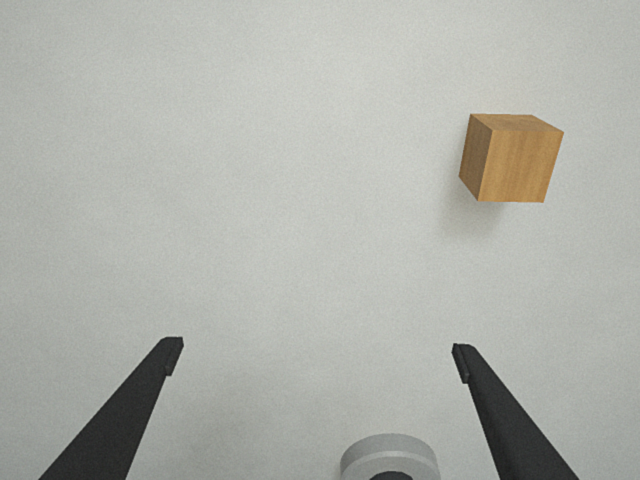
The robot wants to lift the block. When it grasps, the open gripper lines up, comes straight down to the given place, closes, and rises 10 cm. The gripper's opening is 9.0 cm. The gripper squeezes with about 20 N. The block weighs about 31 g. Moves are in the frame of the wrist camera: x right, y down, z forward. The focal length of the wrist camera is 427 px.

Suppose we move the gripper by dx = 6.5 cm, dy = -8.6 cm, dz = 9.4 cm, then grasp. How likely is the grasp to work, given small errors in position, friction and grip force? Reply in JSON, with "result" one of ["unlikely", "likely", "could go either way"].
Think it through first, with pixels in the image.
Open fingertips: [354, 146] and [516, 150]
Their height above the table: 1.6 cm
Way in: a finger hits the block at [533, 160].
Answer: {"result": "unlikely"}
